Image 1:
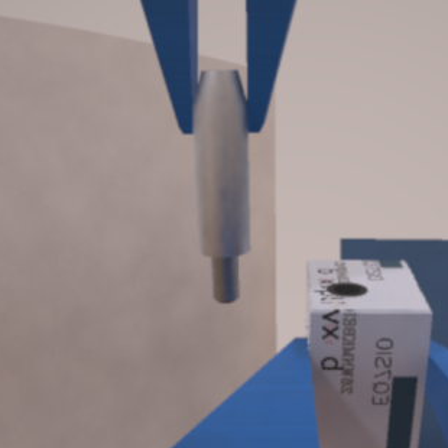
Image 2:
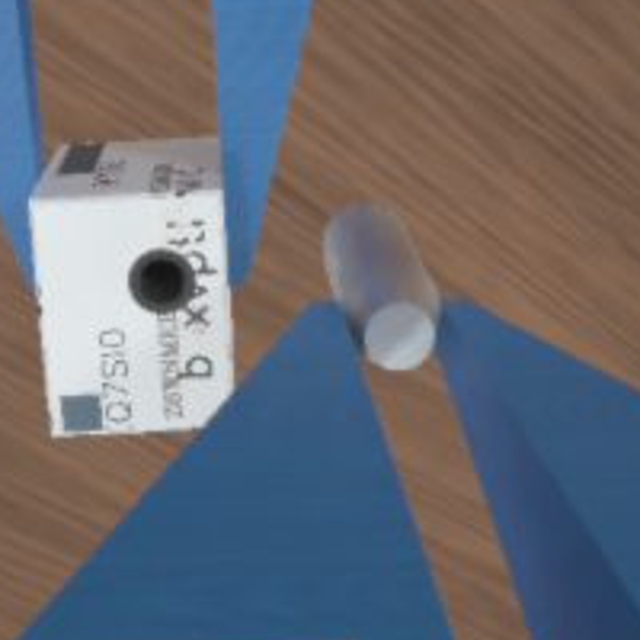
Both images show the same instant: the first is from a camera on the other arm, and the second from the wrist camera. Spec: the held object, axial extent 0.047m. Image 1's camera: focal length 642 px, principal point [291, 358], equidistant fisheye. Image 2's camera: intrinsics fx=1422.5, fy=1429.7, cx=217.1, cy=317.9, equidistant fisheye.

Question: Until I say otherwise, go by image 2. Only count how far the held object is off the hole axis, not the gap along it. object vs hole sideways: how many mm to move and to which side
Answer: 25.9 mm, left
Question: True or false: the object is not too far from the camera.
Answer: True
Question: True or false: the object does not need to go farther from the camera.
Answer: False
